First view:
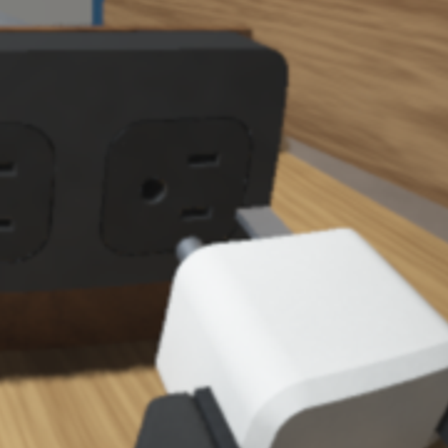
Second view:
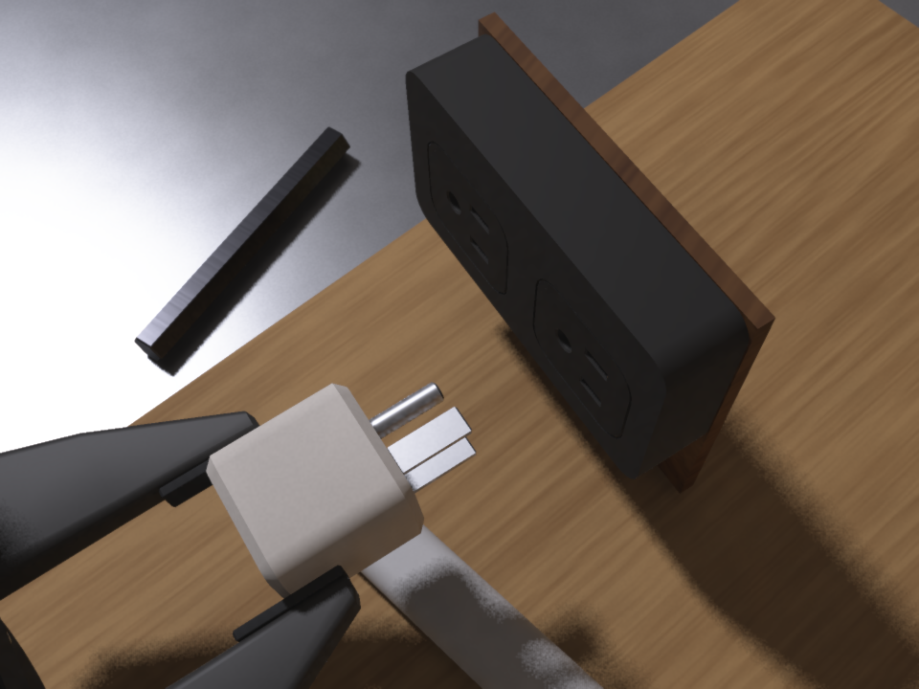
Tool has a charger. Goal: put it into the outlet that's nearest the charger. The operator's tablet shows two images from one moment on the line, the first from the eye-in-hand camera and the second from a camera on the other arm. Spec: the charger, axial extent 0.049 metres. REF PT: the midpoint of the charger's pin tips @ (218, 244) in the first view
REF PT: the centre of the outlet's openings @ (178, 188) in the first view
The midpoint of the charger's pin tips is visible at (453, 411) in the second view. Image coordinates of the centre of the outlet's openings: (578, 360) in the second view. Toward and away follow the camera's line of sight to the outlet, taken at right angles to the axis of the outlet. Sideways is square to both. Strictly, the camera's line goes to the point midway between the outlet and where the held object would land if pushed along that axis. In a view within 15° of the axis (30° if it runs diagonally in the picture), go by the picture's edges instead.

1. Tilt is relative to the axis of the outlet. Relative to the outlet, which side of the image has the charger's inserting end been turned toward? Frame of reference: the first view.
Right
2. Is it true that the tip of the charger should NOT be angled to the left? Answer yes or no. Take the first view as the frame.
no
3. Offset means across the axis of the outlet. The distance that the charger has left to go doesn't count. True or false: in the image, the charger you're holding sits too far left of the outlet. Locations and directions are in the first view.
True
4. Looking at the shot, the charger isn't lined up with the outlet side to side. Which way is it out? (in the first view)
Left
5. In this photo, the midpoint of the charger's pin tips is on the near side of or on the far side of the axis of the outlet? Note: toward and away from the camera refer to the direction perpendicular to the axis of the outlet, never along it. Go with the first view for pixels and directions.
near side
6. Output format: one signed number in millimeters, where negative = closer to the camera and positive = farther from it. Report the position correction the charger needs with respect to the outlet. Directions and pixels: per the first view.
4.1
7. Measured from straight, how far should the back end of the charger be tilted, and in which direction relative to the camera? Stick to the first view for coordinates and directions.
3°, toward the camera
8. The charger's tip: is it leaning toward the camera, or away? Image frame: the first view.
toward
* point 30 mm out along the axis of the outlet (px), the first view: (236, 253)
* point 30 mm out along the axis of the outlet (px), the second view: (462, 429)
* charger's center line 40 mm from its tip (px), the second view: (287, 513)
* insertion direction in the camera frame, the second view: [0.84, -0.48, 0.24]
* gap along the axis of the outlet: 2.97 cm
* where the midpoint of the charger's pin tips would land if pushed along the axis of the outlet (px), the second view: (569, 343)
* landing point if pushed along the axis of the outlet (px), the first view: (163, 180)
